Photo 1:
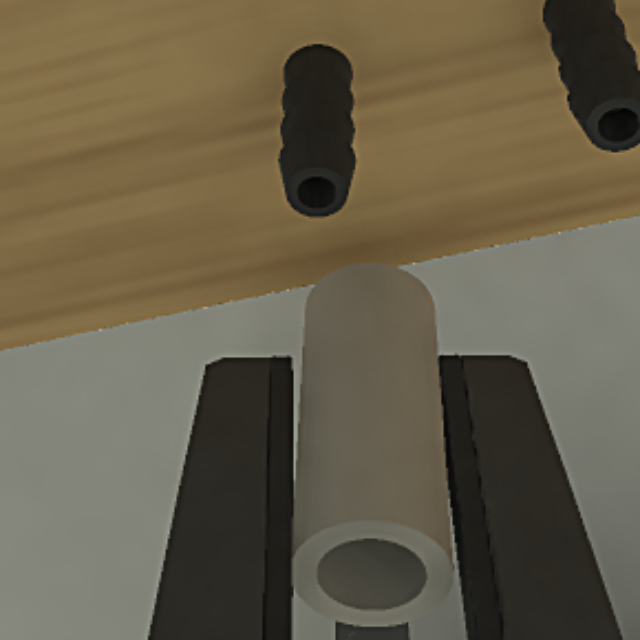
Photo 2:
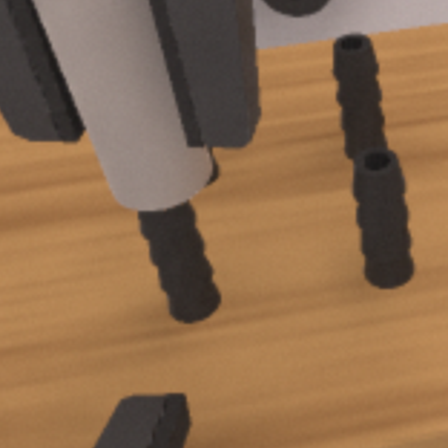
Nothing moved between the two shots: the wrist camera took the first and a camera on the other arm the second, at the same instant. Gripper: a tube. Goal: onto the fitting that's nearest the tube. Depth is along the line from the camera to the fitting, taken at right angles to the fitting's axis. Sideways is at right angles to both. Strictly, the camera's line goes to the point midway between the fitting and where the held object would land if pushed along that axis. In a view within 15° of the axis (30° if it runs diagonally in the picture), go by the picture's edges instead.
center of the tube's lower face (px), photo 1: (369, 310)
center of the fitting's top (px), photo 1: (316, 192)
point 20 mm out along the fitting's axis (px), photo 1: (315, 334)
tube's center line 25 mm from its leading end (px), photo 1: (371, 529)
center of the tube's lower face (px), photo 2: (162, 177)
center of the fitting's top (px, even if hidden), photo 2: (159, 194)
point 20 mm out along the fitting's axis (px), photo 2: (119, 75)
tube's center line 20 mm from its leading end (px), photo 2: (114, 42)
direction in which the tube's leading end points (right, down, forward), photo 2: [0.07, 0.76, 0.65]
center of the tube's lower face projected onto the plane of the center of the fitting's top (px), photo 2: (180, 232)
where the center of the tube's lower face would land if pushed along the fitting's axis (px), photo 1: (367, 247)

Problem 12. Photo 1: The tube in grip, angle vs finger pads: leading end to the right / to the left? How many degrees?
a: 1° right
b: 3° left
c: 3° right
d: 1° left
c

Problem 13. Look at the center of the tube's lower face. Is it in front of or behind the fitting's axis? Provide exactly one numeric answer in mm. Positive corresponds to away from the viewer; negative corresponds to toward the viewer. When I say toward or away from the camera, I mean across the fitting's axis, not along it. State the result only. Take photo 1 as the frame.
7.0

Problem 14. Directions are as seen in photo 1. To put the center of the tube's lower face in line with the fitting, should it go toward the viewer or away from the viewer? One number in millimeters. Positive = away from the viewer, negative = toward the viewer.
-7.0

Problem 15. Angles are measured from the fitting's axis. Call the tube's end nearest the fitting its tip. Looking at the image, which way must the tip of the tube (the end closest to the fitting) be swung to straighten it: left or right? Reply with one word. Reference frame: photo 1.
left

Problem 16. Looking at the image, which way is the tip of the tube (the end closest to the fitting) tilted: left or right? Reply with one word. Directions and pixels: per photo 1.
right

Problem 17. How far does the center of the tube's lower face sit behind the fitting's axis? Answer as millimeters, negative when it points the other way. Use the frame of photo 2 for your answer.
-8.5

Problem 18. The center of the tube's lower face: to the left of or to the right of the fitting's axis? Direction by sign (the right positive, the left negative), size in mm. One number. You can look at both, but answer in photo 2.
1.1

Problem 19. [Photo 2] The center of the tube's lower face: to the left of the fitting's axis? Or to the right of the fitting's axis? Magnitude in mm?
right, 1.1 mm
